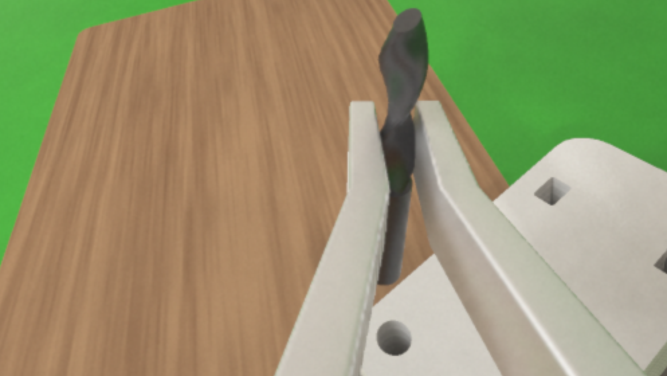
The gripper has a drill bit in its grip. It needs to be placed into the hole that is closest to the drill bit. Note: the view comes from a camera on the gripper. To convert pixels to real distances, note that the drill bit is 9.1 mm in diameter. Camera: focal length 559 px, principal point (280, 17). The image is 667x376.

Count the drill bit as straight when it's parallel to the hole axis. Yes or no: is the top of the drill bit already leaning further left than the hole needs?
no

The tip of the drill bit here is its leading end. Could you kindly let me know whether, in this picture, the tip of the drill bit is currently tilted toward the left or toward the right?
The tip is tilted toward the left.

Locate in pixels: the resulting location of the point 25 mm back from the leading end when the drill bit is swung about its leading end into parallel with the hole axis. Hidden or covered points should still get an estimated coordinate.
(368, 201)

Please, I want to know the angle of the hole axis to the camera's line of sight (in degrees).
28

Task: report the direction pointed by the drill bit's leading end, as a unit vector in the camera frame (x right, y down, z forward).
[0.03, 0.85, 0.52]

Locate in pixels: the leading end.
(381, 270)

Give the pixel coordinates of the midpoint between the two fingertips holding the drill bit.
(392, 130)

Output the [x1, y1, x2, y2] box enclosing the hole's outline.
[376, 320, 411, 355]

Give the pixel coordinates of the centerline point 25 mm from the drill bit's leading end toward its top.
(388, 200)

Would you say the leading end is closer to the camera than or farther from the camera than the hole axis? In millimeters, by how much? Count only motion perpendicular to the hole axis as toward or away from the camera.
0.1 mm farther

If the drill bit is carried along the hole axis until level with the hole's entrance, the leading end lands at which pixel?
(393, 337)

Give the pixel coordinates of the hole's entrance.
(393, 337)

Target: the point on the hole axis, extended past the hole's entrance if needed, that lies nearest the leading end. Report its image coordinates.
(381, 270)
